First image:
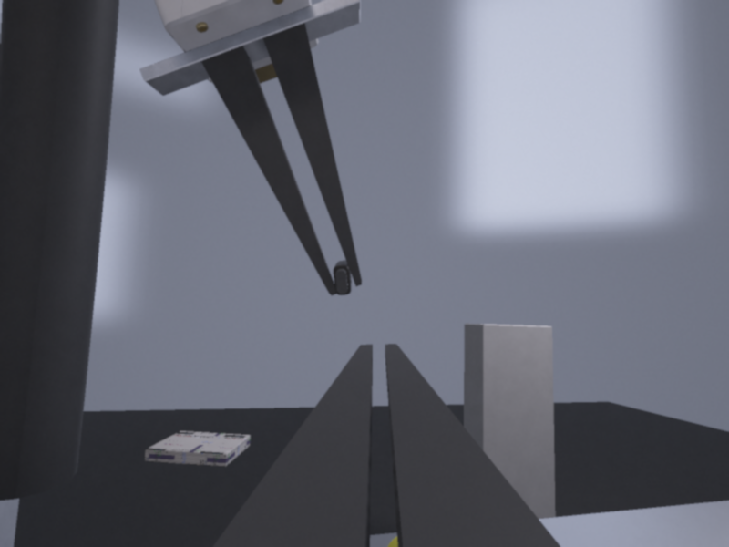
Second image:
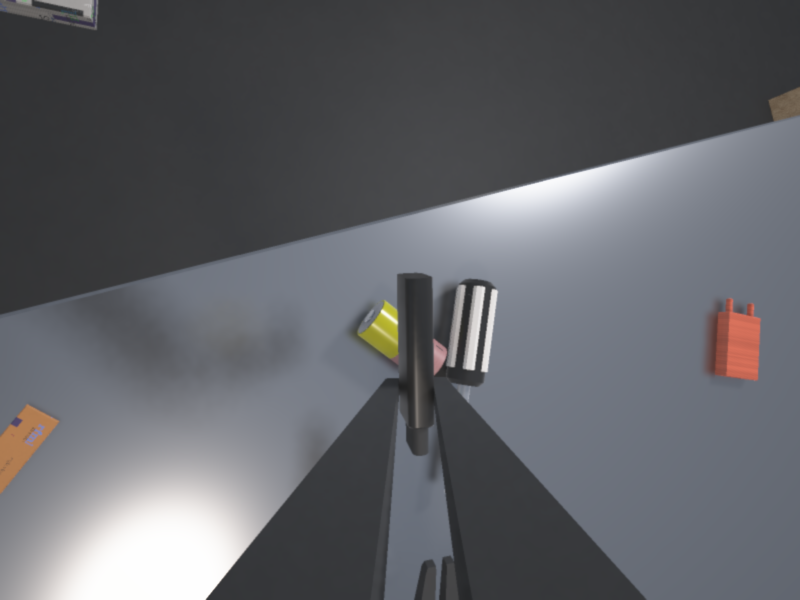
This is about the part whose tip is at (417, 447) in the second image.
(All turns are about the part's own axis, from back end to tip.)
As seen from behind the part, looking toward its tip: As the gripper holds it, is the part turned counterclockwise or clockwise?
Counterclockwise
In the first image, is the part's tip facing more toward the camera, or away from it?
Toward
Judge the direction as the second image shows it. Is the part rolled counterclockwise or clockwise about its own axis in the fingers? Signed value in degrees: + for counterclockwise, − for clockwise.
+14
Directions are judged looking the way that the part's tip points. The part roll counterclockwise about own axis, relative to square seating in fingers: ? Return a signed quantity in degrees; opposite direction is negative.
+14
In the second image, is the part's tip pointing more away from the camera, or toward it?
Away
